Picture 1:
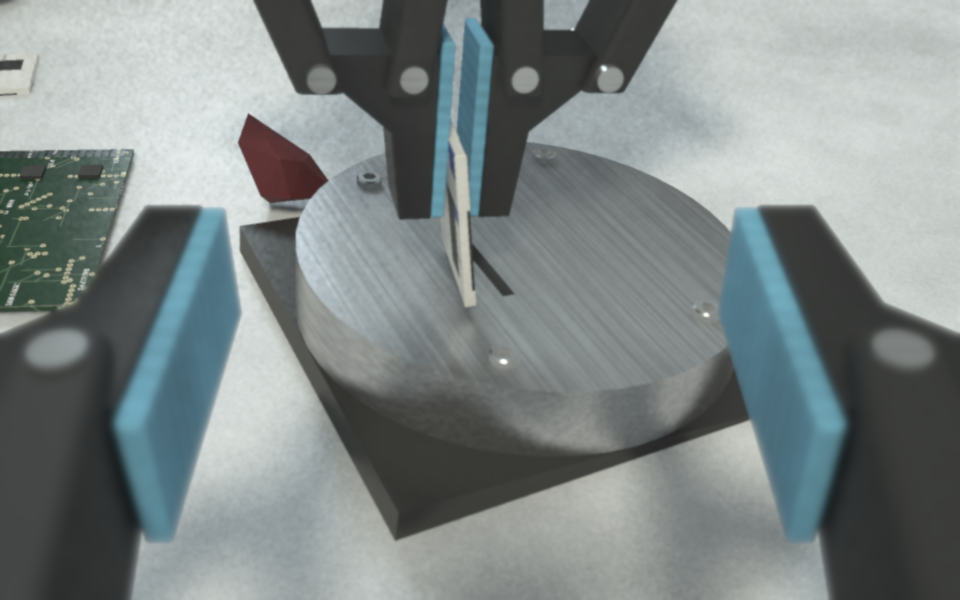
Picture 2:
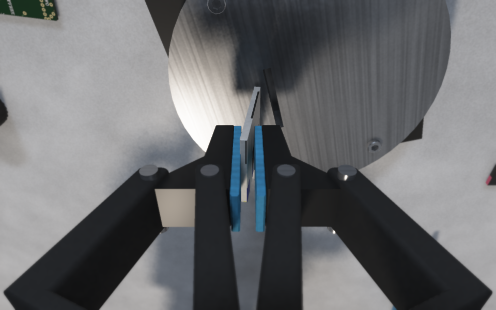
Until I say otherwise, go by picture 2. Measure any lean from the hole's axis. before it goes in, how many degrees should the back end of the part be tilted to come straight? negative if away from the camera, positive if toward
-1.5°
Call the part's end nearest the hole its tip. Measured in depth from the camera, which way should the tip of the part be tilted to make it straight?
Toward the camera
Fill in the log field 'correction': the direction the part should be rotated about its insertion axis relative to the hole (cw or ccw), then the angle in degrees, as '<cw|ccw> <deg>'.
ccw 14.1
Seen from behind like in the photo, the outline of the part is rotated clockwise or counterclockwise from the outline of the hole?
clockwise
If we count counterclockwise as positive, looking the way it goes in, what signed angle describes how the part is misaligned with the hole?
-14.1°
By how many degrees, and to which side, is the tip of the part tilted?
8.7° to the right
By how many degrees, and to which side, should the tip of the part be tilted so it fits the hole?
8.7° to the left
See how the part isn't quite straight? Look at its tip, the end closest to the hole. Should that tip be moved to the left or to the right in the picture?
Left
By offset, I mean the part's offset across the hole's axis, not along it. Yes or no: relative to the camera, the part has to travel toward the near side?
Yes
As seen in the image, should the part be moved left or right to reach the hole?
Right
